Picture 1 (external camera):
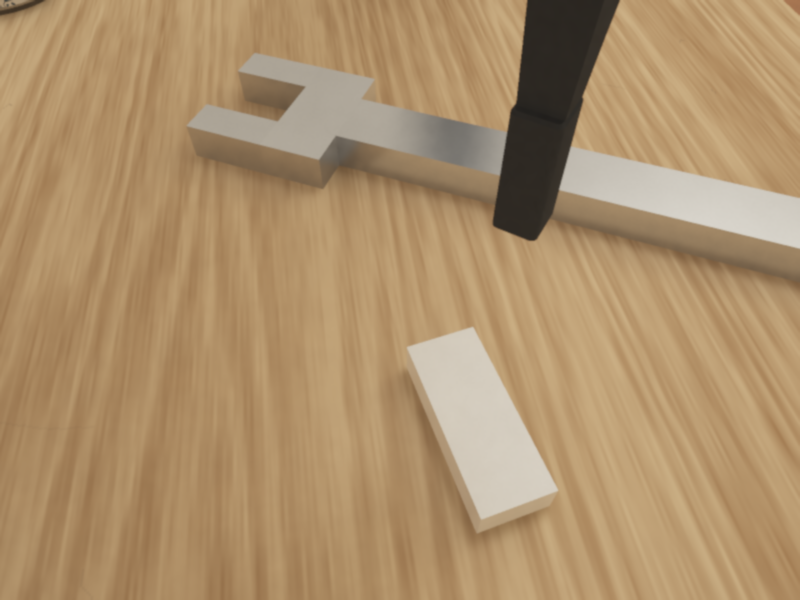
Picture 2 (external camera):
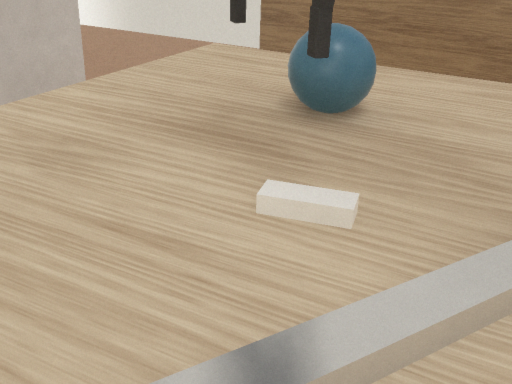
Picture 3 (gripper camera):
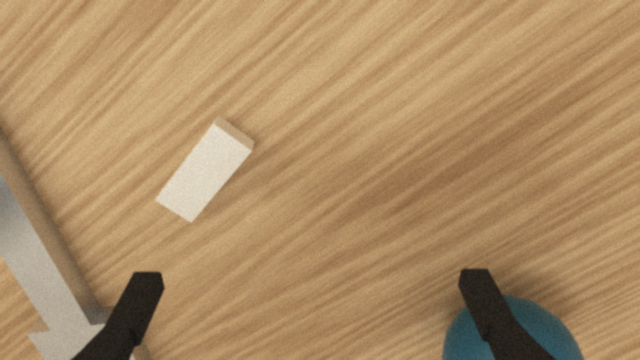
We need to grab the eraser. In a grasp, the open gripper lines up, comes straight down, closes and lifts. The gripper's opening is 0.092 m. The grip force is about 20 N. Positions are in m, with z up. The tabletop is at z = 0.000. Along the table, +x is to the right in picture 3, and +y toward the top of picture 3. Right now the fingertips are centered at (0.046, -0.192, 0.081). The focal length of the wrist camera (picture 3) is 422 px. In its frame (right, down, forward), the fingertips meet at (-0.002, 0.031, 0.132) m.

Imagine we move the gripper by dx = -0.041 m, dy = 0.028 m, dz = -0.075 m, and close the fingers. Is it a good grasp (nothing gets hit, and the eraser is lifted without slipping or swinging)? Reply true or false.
false

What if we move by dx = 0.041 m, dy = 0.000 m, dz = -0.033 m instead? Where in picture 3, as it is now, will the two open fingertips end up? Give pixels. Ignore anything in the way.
(298, 218) and (537, 217)

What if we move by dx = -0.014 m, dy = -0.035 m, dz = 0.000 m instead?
(140, 358) and (402, 354)

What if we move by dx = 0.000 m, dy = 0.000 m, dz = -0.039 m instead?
(194, 211) and (428, 209)

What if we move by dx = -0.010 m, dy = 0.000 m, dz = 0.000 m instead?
(132, 280) and (427, 277)

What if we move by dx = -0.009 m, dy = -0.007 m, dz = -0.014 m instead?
(154, 268) and (417, 266)

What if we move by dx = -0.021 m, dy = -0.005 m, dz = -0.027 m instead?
(132, 241) and (378, 239)

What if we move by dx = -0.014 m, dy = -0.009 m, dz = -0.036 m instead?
(159, 235) and (391, 233)
